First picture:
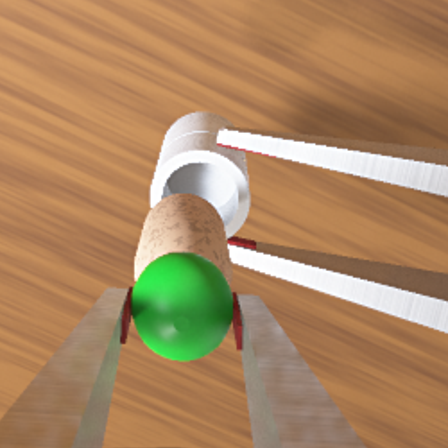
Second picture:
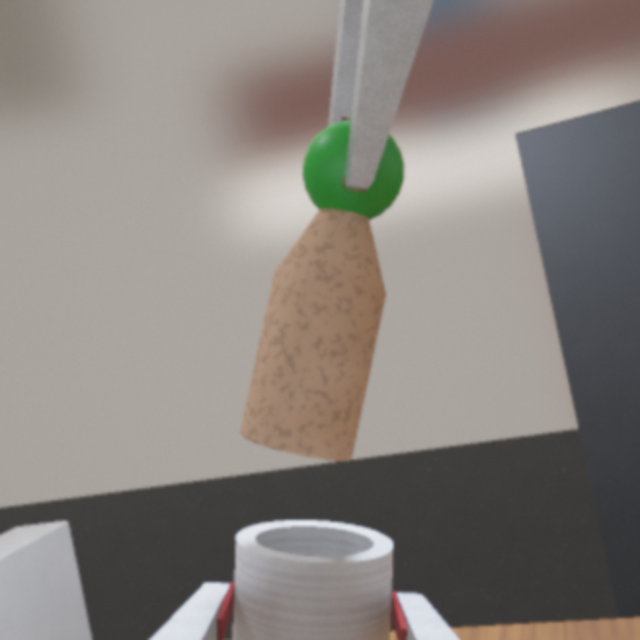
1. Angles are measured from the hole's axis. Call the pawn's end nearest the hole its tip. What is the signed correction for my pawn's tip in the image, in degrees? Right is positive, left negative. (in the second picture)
10°

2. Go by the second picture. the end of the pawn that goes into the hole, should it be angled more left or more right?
right

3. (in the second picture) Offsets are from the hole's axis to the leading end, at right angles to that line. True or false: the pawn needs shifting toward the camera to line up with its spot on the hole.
True

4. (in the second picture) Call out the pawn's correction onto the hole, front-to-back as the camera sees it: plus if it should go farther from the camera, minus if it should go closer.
-3.6 mm

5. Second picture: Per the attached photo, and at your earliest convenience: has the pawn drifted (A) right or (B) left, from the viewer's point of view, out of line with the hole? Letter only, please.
B

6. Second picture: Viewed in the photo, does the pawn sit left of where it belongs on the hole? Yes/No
Yes
